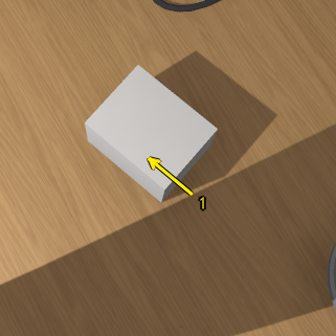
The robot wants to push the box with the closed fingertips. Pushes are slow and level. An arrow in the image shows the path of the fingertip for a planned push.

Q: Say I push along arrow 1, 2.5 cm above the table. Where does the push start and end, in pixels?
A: From [191, 193] to [149, 159]

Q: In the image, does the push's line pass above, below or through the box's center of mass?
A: Below it

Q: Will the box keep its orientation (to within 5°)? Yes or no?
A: No
